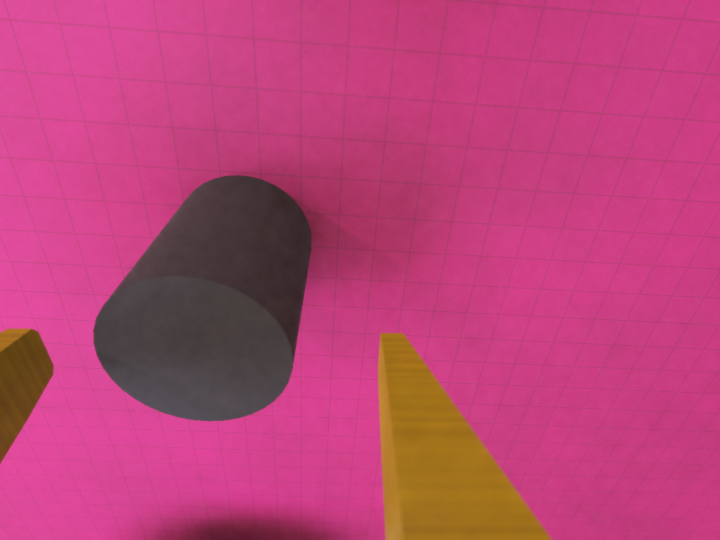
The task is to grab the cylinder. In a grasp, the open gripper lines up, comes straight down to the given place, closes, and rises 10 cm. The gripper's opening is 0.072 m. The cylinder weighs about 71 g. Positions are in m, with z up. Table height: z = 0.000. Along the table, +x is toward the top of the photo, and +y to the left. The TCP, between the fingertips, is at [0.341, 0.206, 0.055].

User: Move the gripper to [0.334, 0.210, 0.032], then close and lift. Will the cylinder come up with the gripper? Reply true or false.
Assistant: true
